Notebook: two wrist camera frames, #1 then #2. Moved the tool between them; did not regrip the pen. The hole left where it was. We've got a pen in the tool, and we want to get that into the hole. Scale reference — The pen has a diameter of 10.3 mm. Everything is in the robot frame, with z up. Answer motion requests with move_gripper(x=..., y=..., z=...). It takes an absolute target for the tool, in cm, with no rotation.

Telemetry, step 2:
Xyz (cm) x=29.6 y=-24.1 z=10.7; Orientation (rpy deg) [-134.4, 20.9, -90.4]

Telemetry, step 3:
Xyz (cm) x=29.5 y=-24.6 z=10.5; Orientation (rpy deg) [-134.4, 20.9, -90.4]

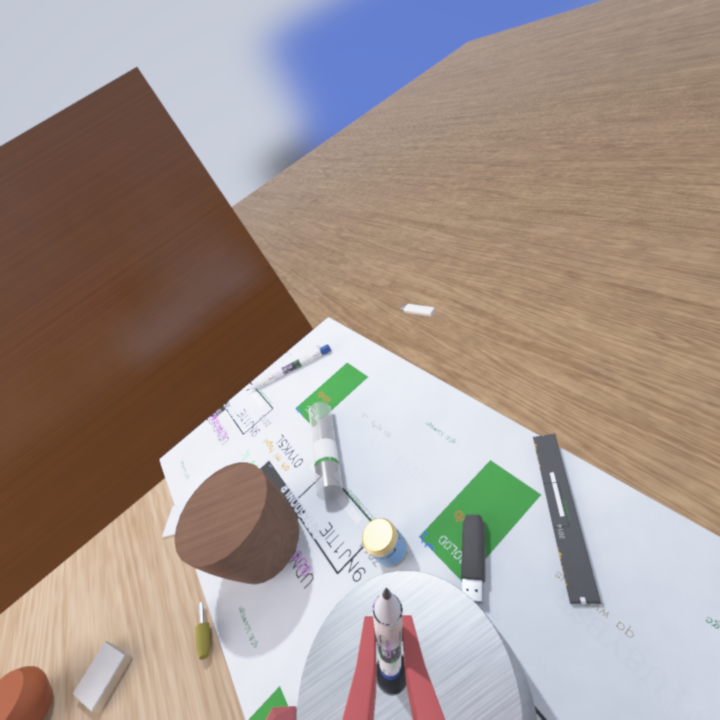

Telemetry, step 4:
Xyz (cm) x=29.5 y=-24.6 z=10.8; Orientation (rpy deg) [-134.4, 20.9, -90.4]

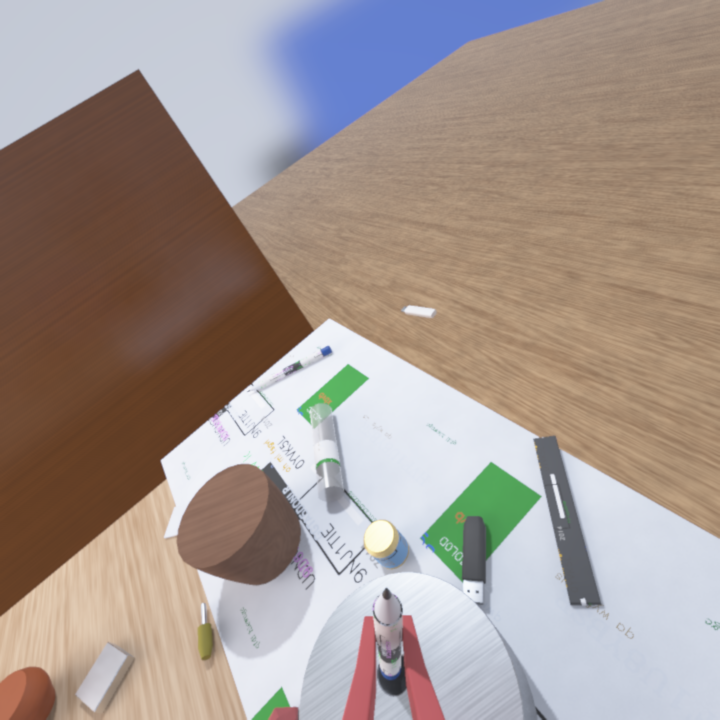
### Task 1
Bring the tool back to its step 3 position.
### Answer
move_gripper(x=29.5, y=-24.6, z=10.5)

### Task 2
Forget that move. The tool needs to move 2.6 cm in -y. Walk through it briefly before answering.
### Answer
Now at x=29.5 y=-24.6 z=10.8
Move by x=0.0 y=-2.6 z=0.0
x: 29.5 + 0.0 = 29.5
y: -24.6 - 2.6 = -27.2
z: 10.8 + 0.0 = 10.8
So: move_gripper(x=29.5, y=-27.2, z=10.8)
